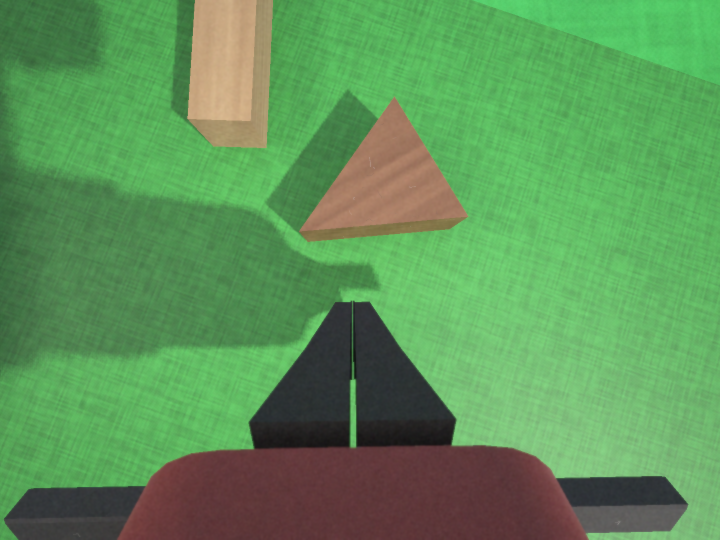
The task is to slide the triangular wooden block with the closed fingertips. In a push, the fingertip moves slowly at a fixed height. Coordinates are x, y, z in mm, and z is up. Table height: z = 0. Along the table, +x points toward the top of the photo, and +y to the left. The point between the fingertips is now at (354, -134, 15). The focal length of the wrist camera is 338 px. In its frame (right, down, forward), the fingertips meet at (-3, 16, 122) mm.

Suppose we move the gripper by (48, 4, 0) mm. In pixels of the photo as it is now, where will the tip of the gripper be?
(341, 183)

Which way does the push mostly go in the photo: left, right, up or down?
up

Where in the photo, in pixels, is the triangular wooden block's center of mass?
(384, 190)

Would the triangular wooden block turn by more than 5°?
Yes
